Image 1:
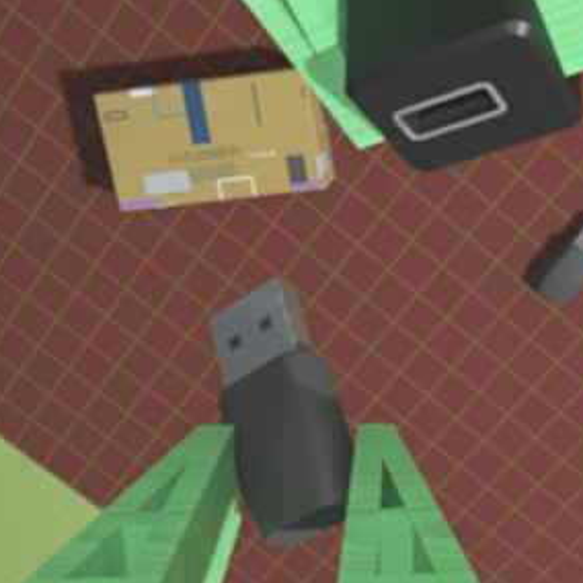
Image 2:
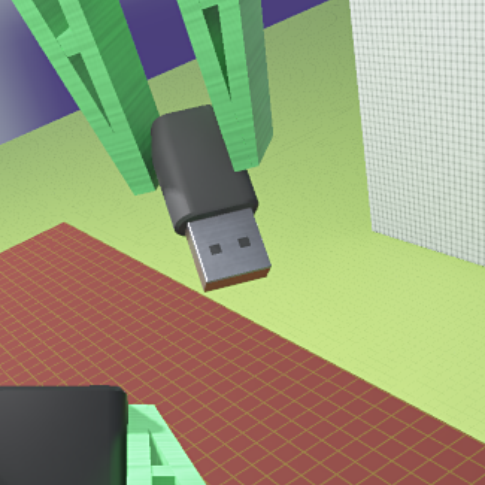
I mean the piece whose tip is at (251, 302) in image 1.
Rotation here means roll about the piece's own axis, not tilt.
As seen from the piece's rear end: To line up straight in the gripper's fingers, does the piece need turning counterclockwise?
No
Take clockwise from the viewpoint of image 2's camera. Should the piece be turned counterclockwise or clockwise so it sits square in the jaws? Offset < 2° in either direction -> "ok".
Counterclockwise
